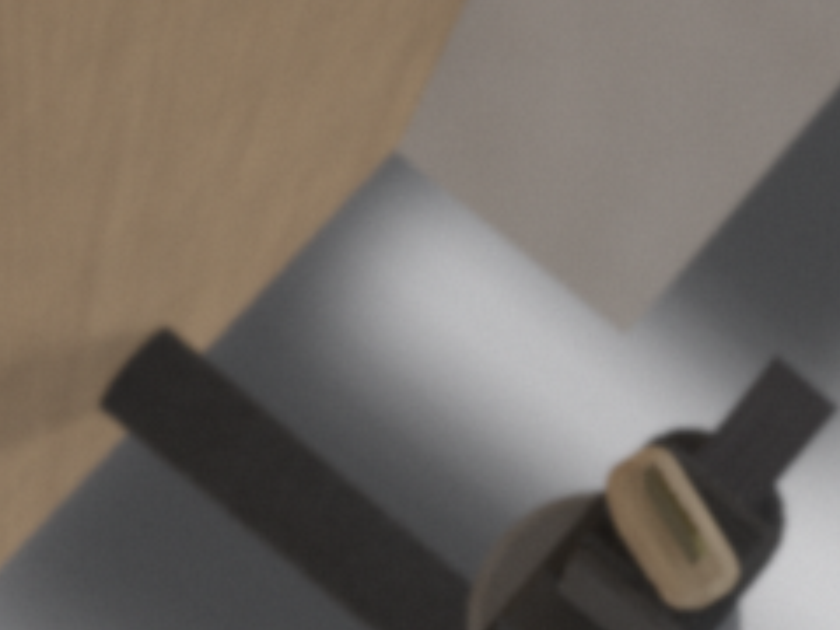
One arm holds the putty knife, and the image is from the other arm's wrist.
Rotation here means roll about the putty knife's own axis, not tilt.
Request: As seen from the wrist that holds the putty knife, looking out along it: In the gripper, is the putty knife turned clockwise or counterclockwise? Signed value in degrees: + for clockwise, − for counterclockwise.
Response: -19
